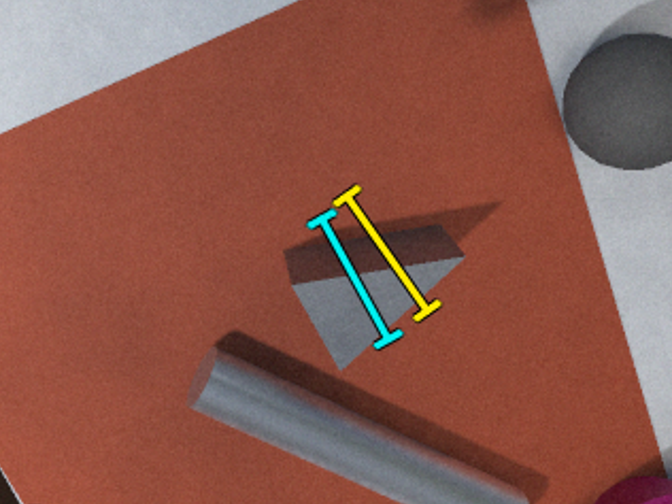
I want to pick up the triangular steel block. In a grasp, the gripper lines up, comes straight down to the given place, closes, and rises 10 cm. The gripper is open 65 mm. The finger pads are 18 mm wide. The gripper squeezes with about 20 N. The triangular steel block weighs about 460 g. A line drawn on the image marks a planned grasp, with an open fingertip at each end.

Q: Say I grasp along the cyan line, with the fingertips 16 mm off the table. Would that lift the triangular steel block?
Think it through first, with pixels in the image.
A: Open fingertips: [321, 218] and [388, 339]
Way in: clear.
The fingers overlap it by 23 mm from their tips.
Width at the pads: 35 mm
Once gripped, the pads press on it about 20° from head-on.
Weight: about 460 g
Center of mass: [357, 286], 1 mm horizontally from the middle of where it's gripped
The pads can hold that.
Answer: Yes.
